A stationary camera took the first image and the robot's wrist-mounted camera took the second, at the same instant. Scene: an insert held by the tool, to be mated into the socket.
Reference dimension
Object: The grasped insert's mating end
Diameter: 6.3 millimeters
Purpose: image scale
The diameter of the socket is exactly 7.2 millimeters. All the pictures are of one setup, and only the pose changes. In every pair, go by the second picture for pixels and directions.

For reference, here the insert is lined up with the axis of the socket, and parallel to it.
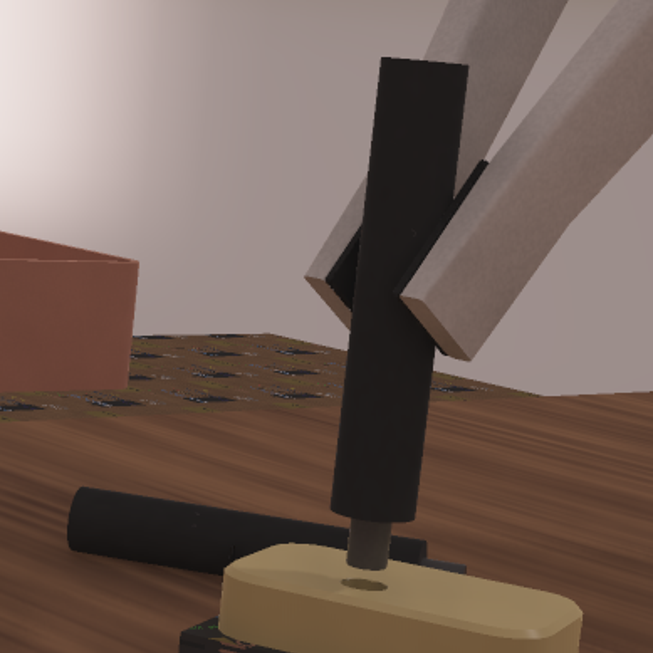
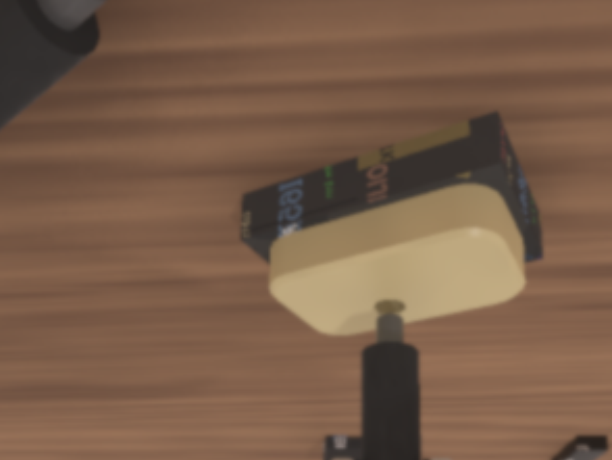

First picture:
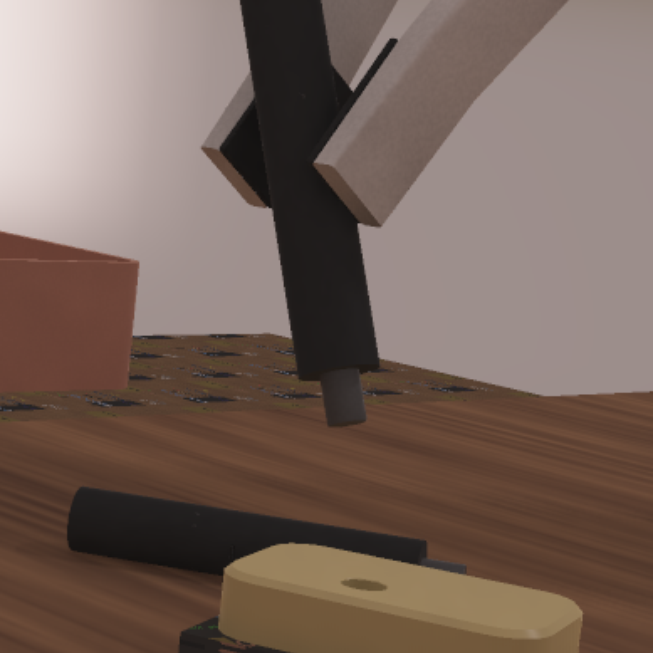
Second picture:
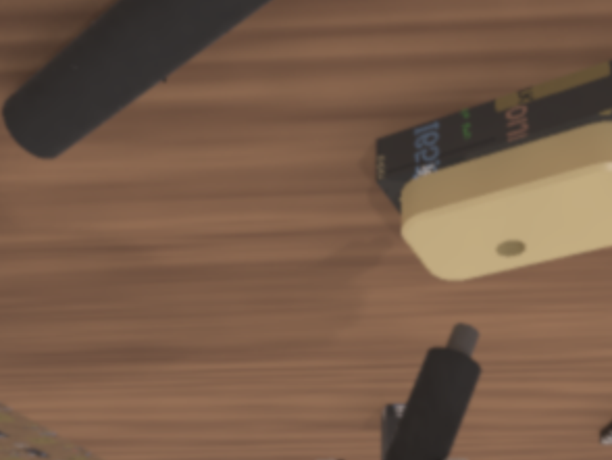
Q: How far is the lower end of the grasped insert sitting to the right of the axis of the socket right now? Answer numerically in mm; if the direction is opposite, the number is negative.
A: -11
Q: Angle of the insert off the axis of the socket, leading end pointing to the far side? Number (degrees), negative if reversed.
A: +3.7
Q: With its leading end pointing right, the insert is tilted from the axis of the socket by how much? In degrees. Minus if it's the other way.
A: +21.7

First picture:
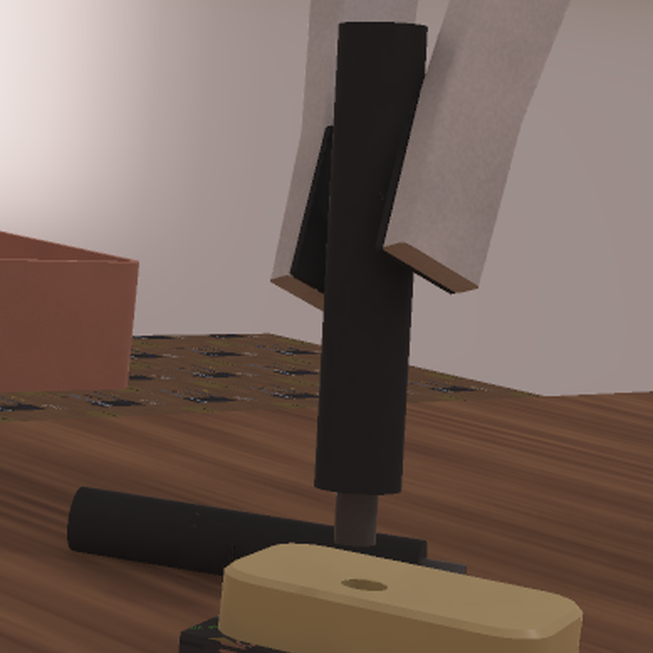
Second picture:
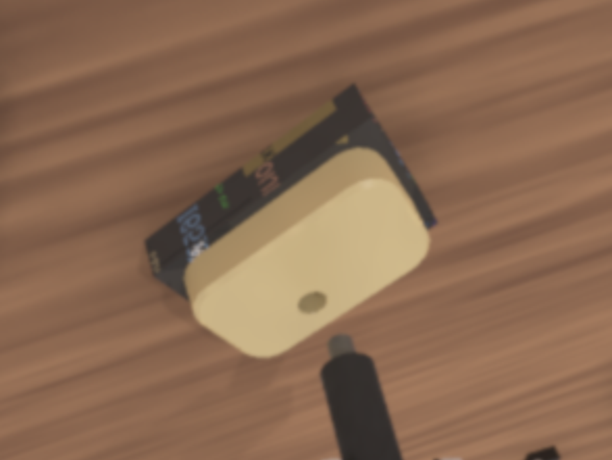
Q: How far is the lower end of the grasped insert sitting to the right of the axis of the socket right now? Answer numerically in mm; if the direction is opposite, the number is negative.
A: +3
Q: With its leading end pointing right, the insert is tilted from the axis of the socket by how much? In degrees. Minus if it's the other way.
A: +4.7

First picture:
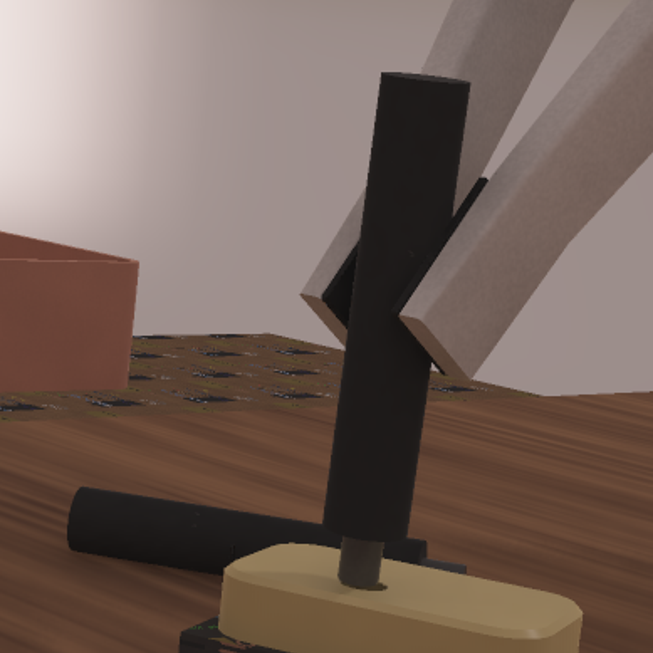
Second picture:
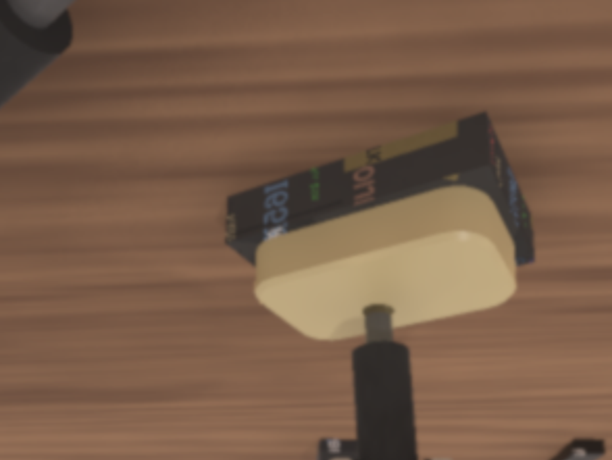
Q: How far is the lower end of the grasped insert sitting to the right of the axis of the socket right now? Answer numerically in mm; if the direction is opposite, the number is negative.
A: 0
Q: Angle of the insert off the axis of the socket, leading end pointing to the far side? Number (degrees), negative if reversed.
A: -1.8
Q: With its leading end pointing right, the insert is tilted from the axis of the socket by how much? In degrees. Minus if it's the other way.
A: -3.4

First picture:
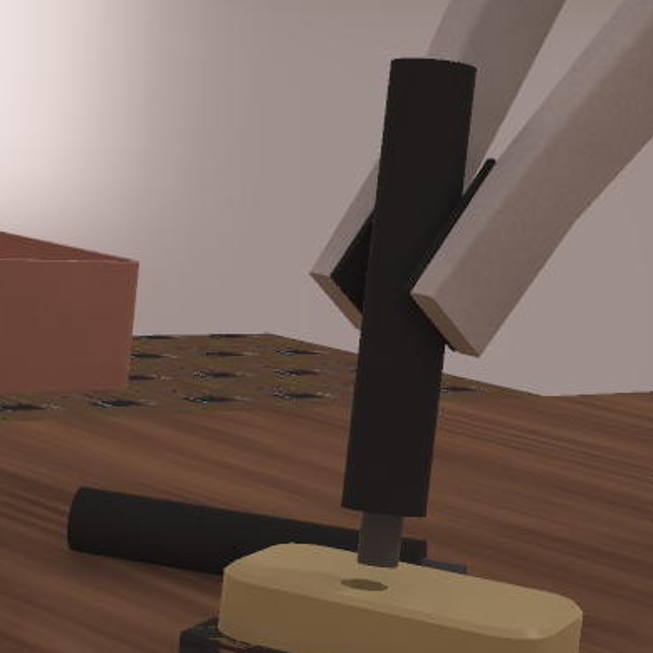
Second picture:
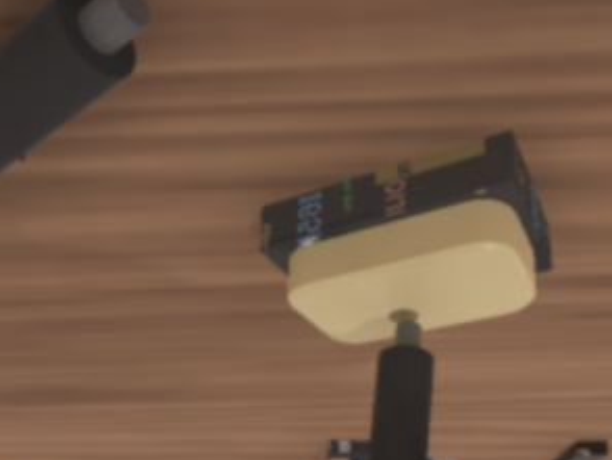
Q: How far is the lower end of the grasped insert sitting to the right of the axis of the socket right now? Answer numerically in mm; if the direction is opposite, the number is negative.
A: +1
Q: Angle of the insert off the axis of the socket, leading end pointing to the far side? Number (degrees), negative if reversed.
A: +5.5
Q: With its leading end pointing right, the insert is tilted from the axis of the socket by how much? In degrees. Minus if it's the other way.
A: +5.3
